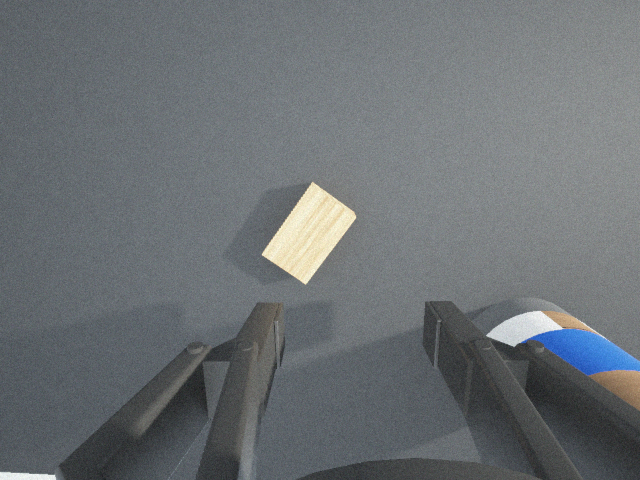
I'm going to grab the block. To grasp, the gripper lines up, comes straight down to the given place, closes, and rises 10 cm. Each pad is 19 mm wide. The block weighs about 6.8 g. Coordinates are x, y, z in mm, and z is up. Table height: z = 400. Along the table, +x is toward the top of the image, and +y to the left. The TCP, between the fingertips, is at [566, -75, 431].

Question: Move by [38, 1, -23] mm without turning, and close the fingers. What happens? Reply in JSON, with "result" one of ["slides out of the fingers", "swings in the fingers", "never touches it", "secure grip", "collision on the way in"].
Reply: {"result": "collision on the way in"}
